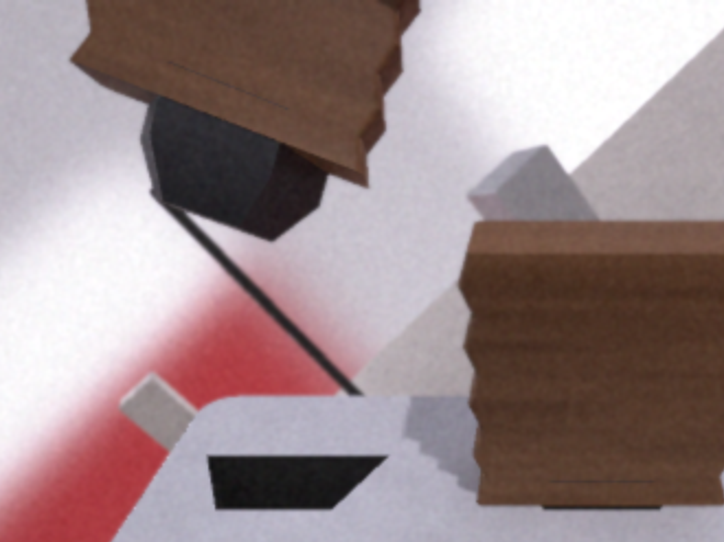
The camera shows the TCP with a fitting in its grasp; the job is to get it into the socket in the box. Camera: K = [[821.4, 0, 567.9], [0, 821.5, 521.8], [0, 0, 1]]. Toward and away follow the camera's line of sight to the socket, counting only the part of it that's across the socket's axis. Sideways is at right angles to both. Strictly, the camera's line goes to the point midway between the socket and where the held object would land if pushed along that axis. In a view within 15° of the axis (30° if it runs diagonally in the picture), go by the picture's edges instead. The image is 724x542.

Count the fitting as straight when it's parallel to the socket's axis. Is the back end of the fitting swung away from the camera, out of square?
Yes

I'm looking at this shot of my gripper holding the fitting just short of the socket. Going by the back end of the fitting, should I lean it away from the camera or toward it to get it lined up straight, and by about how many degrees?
Toward the camera, 20°

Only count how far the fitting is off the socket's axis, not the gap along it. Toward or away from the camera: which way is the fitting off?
Away from the camera

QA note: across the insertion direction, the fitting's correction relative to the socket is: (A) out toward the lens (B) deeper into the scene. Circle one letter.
A

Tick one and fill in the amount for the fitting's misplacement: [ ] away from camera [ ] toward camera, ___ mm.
Away from camera, 8 mm

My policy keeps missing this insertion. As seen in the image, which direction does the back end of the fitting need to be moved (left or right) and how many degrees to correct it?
Left, 29 degrees

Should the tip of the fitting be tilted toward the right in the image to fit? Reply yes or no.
yes
